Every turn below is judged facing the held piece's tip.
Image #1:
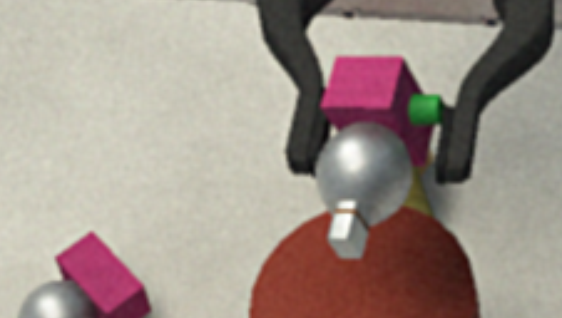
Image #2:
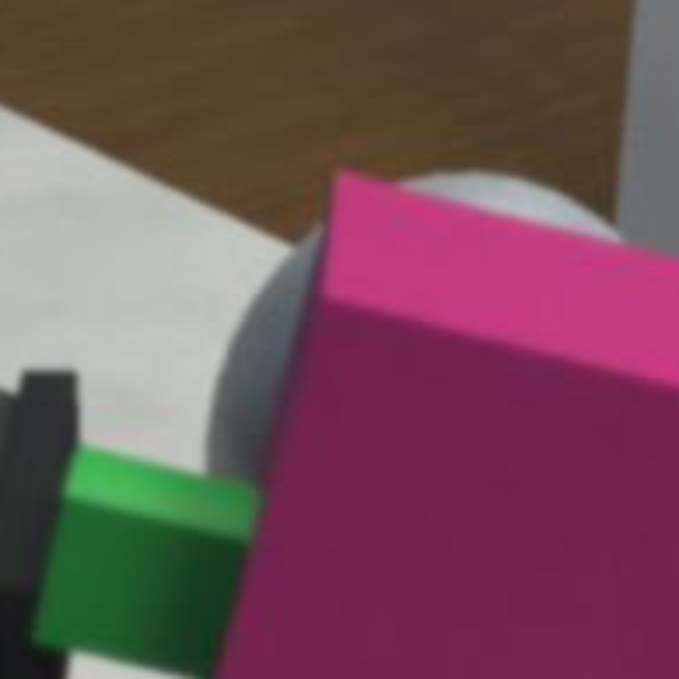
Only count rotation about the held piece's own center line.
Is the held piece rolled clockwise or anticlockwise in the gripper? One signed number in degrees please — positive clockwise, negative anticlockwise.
-13
